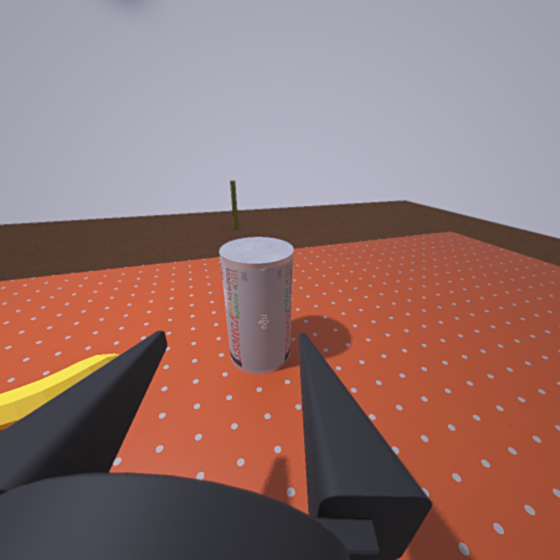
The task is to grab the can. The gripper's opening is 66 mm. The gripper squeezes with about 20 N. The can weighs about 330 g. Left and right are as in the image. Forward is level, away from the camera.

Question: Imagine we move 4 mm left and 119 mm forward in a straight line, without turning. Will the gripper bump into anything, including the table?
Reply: Yes
